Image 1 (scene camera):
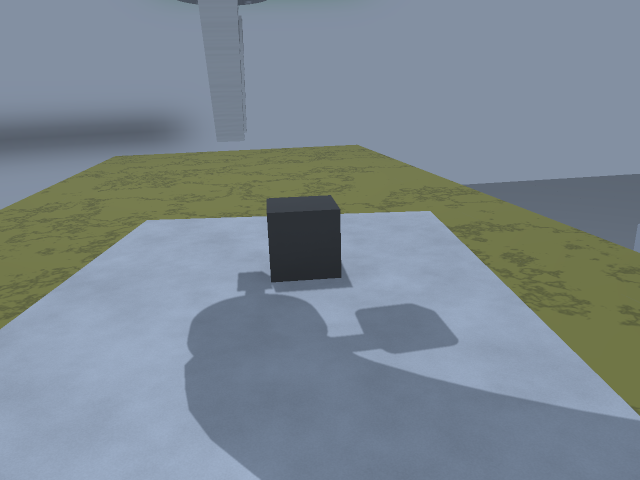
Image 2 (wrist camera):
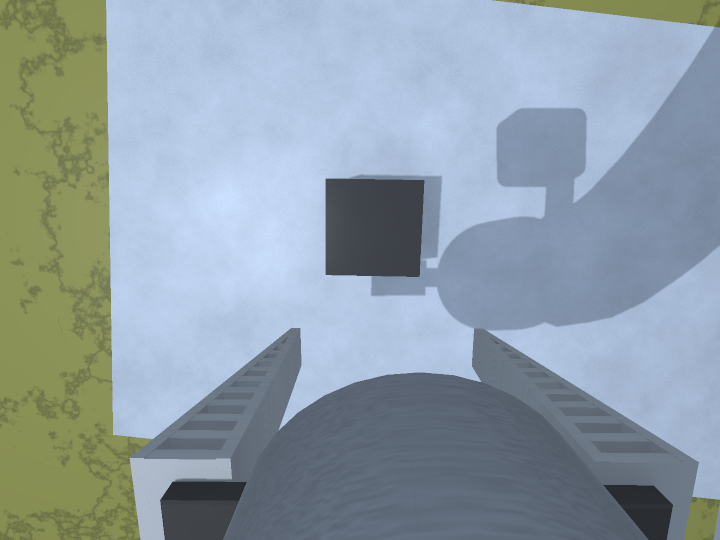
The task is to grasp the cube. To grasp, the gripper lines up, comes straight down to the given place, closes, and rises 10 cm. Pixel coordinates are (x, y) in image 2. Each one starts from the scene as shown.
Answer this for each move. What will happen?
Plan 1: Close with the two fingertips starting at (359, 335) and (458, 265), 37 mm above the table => The fingers miss it, and close on air.
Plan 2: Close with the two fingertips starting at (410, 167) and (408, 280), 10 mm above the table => It's held firmly, and lifts cleanly.
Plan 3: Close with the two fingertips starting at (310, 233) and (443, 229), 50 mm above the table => It's held firmly, and lifts cleanly.
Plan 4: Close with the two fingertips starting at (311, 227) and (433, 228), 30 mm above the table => It's held firmly, and lifts cleanly.
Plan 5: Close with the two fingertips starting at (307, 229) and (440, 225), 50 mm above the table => It's held firmly, and lifts cleanly.
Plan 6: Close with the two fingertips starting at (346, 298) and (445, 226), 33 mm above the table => It slips out as the fingers close.
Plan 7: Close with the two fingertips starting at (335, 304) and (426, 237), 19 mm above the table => It slips out of the fingers as they lift.
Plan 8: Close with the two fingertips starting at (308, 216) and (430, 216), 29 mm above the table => It's held firmly, and lifts cleanly.
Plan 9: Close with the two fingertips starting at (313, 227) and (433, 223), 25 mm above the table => It's held firmly, and lifts cleanly.
